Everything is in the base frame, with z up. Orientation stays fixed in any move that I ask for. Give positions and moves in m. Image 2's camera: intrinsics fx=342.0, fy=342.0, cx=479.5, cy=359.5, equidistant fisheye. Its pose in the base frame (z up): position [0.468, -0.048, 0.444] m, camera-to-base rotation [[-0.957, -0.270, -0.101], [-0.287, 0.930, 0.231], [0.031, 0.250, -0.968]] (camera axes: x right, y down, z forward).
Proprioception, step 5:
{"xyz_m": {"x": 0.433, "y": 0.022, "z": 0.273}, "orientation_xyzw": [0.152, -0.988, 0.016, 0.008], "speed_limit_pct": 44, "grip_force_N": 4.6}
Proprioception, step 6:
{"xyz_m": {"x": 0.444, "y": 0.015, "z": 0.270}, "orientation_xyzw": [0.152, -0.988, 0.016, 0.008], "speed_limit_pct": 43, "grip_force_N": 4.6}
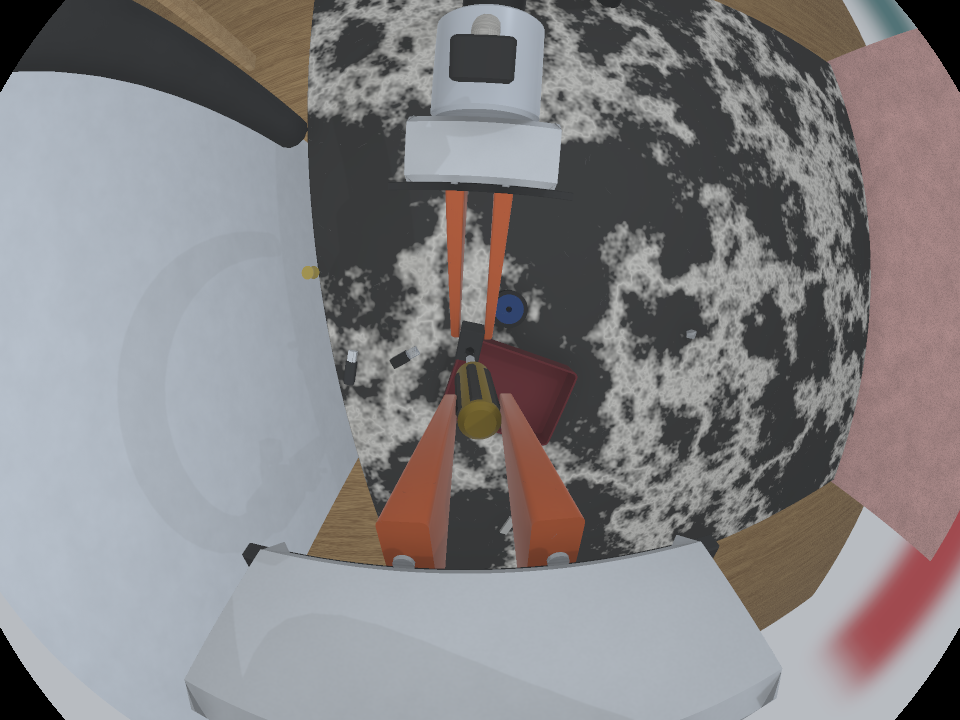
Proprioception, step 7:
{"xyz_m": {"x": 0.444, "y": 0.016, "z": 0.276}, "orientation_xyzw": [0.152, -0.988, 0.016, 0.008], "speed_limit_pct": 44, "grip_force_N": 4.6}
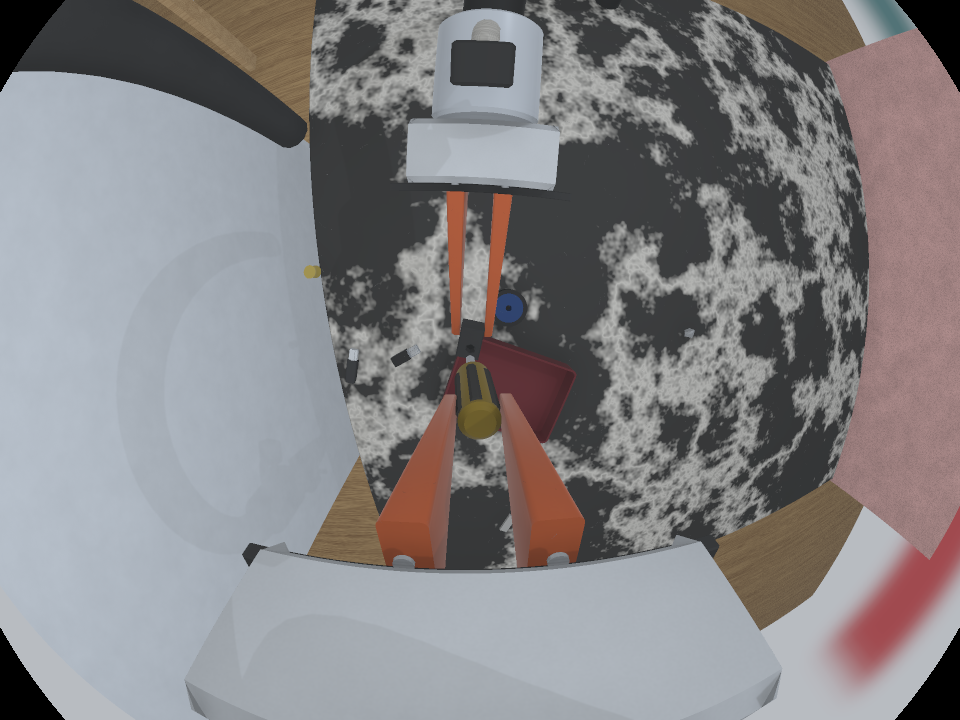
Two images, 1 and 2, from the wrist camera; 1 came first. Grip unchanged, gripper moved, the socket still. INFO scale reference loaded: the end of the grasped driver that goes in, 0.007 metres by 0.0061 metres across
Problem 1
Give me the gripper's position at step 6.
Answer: {"x": 0.444, "y": 0.015, "z": 0.270}
